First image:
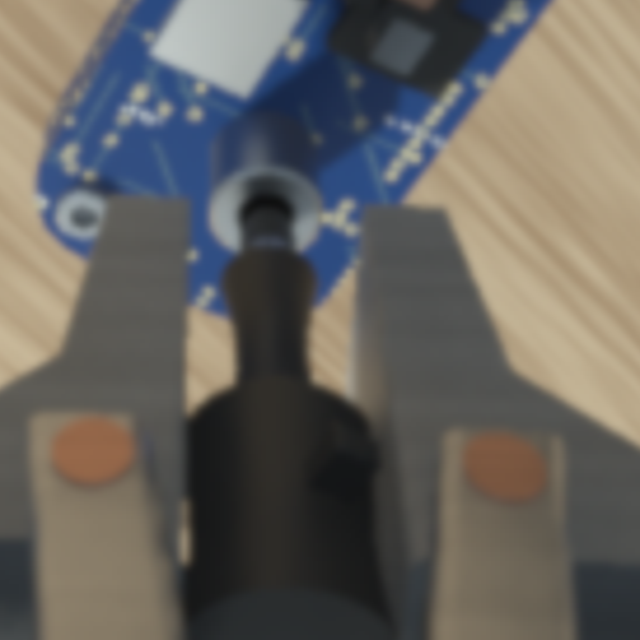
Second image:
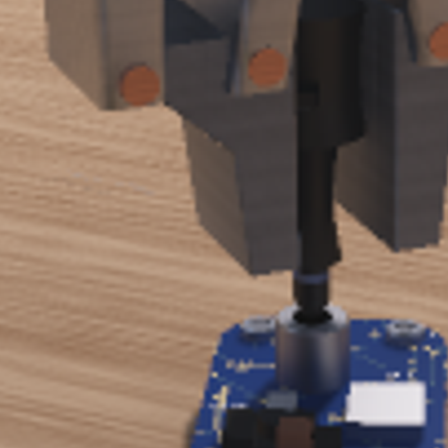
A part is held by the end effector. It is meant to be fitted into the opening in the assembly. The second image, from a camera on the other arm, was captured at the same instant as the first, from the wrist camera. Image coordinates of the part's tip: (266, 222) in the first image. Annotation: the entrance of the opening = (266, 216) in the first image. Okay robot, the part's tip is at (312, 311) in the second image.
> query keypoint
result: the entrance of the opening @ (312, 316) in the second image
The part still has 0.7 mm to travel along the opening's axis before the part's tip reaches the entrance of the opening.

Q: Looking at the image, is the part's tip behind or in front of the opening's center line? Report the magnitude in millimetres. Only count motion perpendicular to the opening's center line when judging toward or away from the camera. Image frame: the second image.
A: 0 mm
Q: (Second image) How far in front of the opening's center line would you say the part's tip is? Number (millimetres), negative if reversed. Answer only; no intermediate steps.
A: 0
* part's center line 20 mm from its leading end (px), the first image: (274, 405)
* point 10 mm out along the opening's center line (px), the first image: (270, 300)
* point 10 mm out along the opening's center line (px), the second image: (311, 242)
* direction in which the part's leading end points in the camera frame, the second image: [0.05, 0.93, 0.37]
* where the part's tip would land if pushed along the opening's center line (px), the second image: (312, 316)
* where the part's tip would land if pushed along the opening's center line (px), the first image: (266, 216)
